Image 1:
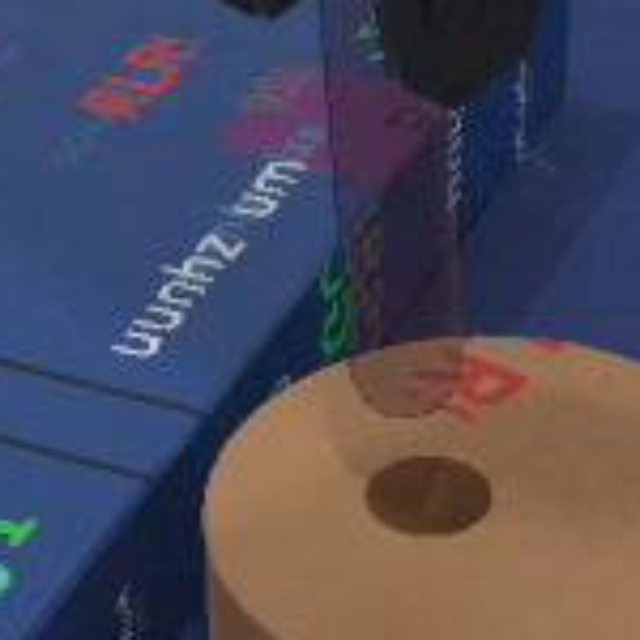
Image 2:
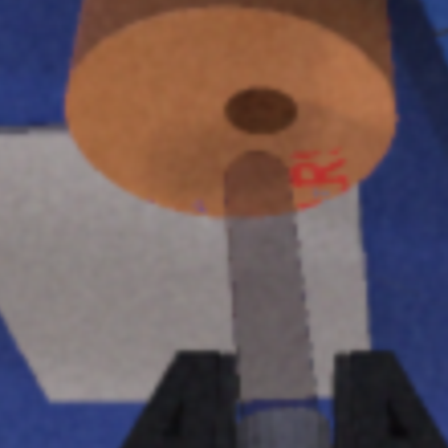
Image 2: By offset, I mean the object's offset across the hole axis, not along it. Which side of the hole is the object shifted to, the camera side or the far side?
The camera side, 2.9 mm.

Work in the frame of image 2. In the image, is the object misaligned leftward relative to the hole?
Yes

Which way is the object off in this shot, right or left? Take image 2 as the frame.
It's off to the left.

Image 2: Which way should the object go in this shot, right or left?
It should go right.

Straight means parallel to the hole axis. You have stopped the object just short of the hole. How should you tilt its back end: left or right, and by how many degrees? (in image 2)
Left, 5°
